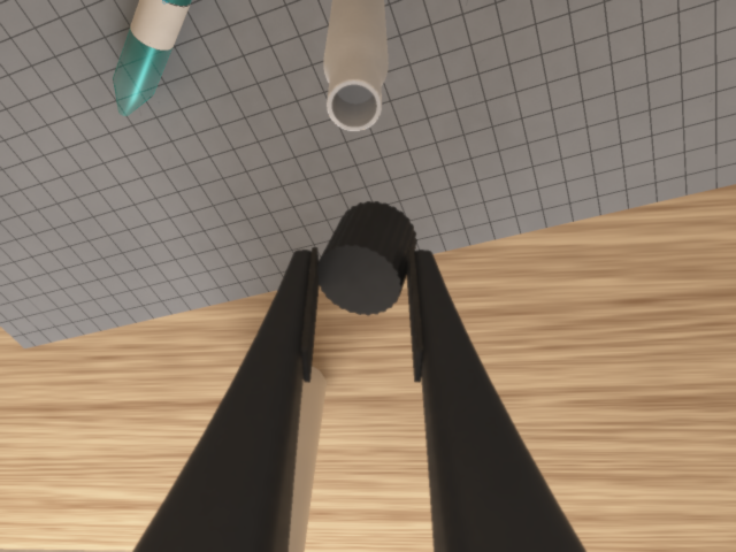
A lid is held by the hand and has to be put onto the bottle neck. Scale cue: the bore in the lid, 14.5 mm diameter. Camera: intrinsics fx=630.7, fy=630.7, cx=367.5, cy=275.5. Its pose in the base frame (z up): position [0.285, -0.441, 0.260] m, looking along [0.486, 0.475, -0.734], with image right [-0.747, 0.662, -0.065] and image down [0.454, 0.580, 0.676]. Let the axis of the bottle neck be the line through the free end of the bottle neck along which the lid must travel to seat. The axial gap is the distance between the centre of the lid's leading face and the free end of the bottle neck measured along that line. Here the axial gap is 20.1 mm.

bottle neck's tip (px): (354, 106)
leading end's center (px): (377, 235)
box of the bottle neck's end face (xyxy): [326, 79, 381, 131]
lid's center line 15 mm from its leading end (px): (362, 271)
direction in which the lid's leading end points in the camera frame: [0.25, -0.60, 0.76]
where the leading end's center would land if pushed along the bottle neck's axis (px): (376, 193)
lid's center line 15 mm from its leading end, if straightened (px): (378, 273)
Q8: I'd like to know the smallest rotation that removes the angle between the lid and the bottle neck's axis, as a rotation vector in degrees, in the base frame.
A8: [-10, -10, -1]
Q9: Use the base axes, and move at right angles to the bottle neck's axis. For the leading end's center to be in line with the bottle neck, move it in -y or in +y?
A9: -y
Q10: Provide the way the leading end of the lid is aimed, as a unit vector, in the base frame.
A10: [-0.09, 0.18, -0.98]
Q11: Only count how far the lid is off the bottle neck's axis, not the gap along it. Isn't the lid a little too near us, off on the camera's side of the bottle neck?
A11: No
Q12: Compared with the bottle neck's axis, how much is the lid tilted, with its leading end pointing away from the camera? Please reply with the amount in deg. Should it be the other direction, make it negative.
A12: 1
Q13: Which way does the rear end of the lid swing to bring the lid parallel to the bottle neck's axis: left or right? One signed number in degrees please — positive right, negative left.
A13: 14
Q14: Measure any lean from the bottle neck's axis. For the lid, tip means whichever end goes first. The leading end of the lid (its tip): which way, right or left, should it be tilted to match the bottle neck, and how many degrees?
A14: Left, 14°
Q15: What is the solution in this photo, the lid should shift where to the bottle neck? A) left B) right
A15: A
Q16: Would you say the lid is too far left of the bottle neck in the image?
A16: No
